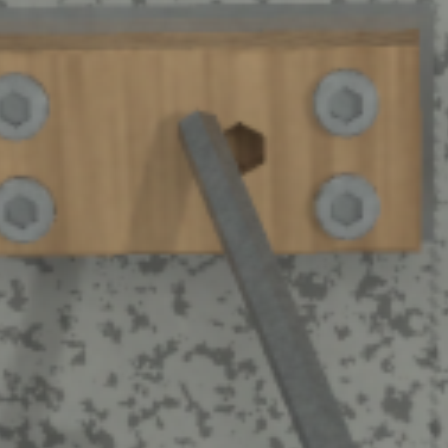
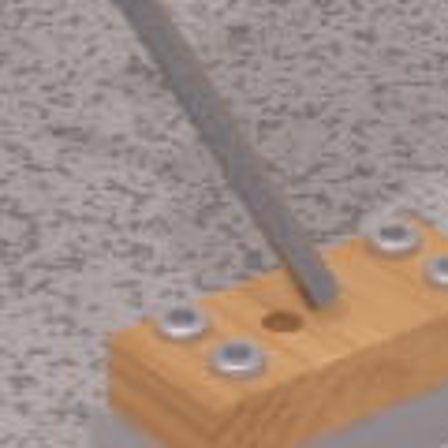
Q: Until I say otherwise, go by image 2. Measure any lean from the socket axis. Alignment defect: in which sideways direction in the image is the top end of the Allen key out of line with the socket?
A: Left
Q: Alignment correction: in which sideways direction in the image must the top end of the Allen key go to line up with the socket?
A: Right
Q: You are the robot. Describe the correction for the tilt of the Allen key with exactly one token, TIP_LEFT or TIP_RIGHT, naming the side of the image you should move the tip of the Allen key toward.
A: TIP_LEFT
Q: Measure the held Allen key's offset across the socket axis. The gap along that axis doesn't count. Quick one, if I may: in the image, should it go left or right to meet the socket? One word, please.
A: left
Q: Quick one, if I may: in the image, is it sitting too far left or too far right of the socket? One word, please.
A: right
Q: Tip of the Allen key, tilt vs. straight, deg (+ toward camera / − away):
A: 10.5°
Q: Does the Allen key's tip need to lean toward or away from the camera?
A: It needs to lean away from the camera.
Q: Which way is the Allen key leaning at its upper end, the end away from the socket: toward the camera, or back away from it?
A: Back away from it
